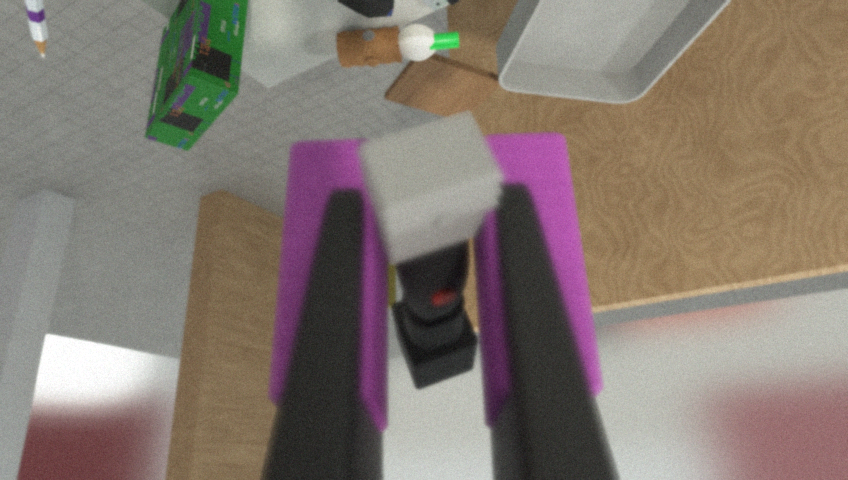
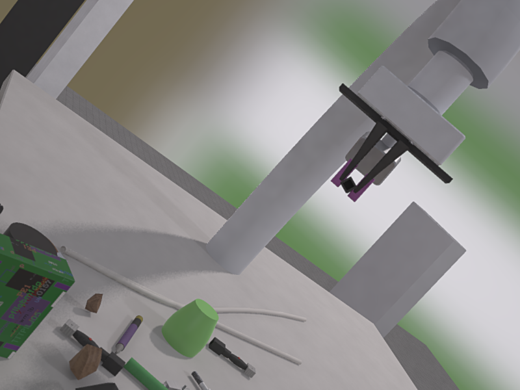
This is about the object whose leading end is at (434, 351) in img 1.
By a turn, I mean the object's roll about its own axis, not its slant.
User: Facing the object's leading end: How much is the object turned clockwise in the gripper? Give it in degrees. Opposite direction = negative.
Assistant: 18.9
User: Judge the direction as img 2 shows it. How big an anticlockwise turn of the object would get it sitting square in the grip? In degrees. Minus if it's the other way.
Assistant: 18.9
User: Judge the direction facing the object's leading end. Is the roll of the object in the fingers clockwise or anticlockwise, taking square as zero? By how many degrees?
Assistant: Clockwise, 18.9°
